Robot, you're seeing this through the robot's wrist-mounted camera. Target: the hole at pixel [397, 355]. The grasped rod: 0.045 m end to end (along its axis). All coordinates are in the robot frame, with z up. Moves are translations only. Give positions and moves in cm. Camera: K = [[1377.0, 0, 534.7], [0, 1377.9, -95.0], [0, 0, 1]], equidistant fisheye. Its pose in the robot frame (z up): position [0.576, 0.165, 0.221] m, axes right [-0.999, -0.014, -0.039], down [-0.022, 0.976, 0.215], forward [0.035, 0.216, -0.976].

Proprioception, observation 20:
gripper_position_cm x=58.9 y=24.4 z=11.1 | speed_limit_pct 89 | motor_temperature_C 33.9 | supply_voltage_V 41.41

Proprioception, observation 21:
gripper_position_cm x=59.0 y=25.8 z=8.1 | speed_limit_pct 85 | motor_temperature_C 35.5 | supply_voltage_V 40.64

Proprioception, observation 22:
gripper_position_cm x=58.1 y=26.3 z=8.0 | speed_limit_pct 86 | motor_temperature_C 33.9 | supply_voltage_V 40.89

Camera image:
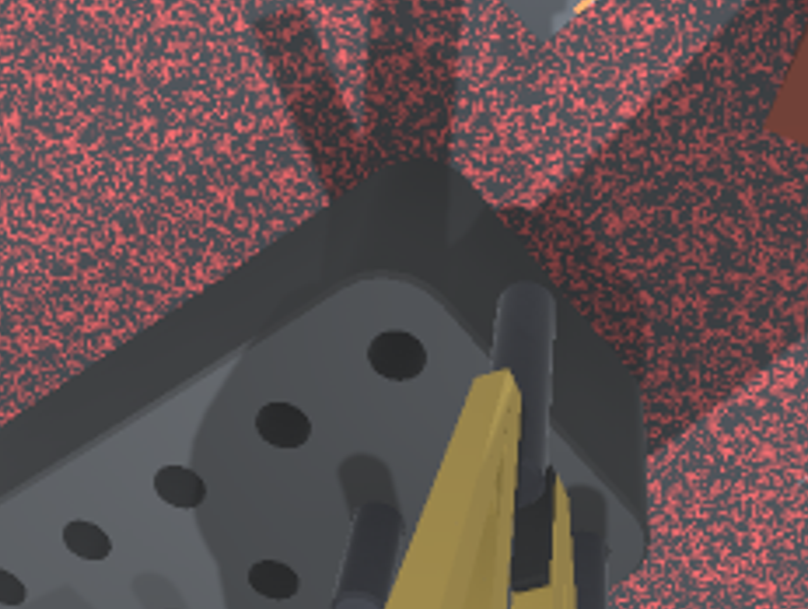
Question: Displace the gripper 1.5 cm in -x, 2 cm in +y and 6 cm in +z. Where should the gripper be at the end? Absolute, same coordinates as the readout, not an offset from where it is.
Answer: x=56.6 y=28.3 z=14.0
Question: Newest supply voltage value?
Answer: 40.89 V
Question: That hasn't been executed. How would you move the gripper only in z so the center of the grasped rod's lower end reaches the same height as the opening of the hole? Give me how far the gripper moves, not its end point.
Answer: x=0.0 y=0.0 z=0.0
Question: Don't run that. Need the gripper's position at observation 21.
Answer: x=59.0 y=25.8 z=8.1
